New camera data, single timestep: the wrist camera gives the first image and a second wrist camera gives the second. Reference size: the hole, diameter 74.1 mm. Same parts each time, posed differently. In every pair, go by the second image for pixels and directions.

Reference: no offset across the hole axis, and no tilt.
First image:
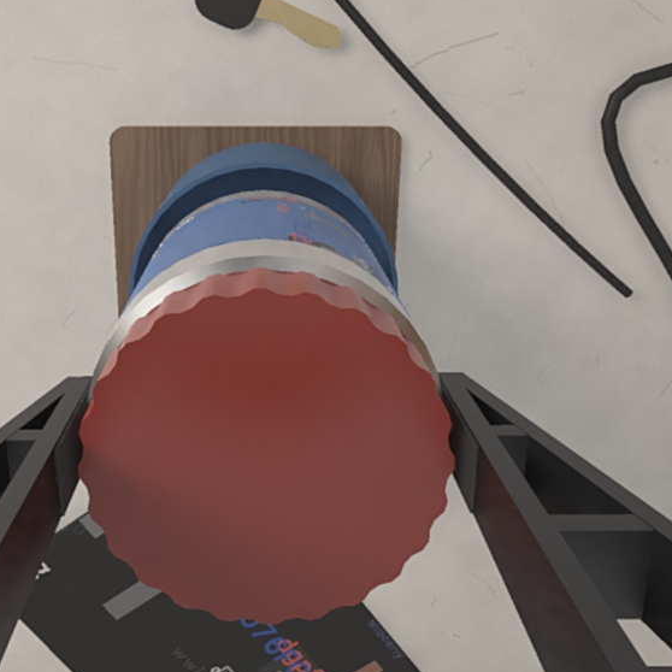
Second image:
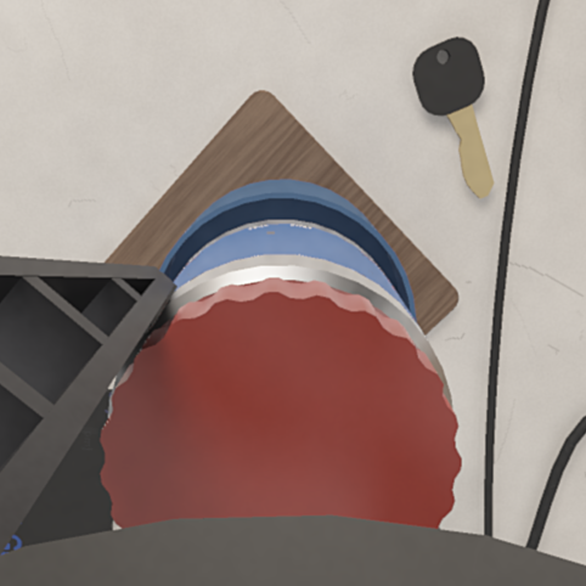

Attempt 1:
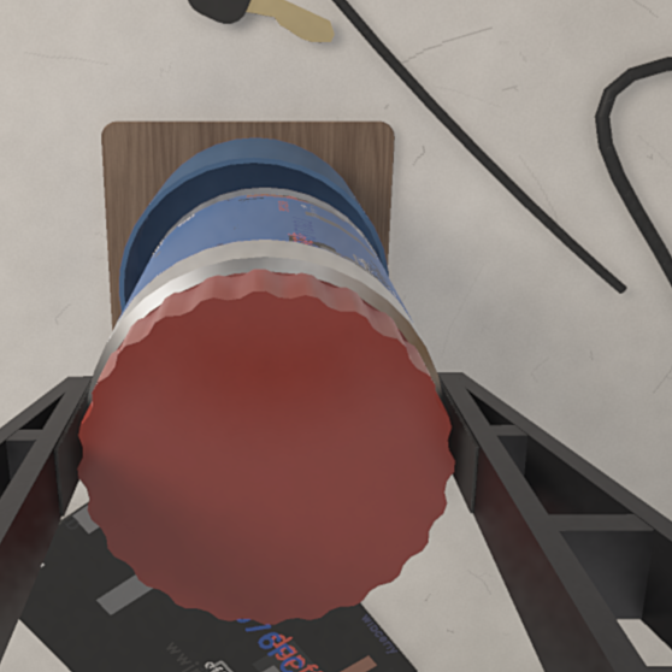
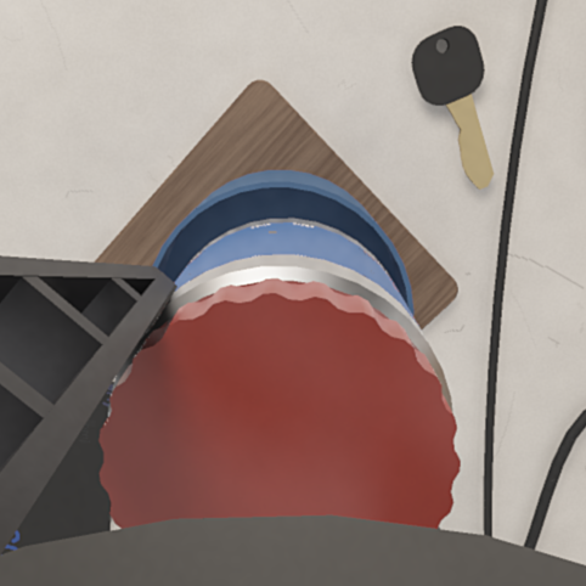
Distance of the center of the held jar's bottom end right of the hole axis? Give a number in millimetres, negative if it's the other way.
+2
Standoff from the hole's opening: 10 mm
